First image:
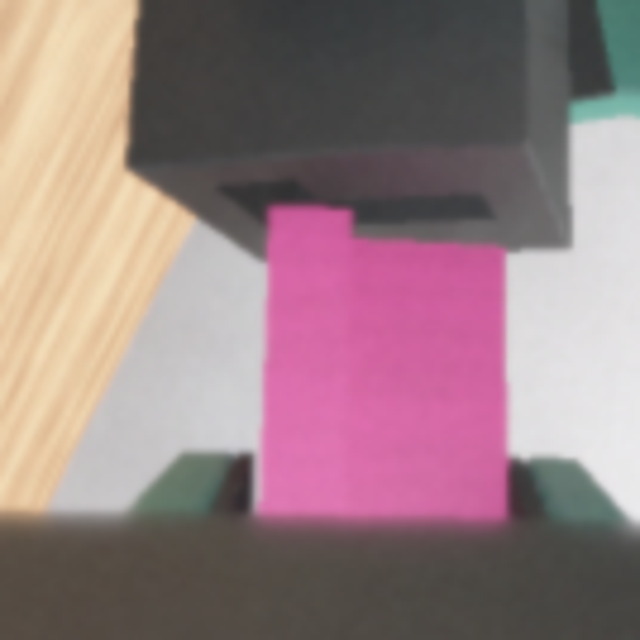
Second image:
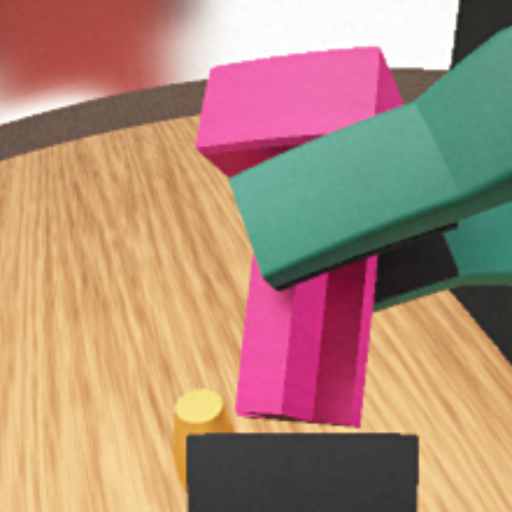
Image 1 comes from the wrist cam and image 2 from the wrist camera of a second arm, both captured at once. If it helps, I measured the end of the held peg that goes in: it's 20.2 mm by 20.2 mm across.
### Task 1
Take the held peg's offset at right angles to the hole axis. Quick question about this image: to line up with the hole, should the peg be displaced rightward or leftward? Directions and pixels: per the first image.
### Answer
It should be displaced leftward.
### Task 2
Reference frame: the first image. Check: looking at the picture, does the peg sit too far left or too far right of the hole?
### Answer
Too far right
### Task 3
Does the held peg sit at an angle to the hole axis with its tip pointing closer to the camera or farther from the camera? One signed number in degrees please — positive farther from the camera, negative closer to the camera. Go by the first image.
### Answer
6.2
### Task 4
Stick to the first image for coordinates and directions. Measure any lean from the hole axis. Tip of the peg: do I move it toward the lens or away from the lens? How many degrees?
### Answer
Toward the lens, 6.2°
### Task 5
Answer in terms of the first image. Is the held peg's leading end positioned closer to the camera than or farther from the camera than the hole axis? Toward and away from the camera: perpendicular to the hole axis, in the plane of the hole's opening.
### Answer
farther
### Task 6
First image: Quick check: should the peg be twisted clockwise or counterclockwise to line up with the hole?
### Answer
counterclockwise
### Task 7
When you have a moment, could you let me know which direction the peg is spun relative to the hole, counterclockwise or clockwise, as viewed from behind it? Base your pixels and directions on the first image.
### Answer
Clockwise
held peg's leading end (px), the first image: (384, 255)
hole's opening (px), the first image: (370, 212)
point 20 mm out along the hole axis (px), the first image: (365, 443)
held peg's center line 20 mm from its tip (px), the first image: (381, 480)
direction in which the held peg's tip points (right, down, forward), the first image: [0.02, -0.99, 0.11]
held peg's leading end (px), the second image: (283, 418)
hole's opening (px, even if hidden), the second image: (302, 437)
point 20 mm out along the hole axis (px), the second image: (302, 316)
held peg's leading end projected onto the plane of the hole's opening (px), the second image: (283, 437)
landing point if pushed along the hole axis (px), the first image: (385, 221)
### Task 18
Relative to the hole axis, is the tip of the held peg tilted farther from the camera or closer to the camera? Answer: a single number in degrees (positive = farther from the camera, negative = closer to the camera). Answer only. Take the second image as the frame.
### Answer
1.8
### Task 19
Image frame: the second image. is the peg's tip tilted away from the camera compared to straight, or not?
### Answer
yes
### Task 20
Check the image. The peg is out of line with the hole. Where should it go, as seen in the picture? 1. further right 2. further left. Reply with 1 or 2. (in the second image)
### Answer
1
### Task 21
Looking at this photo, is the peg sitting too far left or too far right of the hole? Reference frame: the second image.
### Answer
It's sitting too far left.
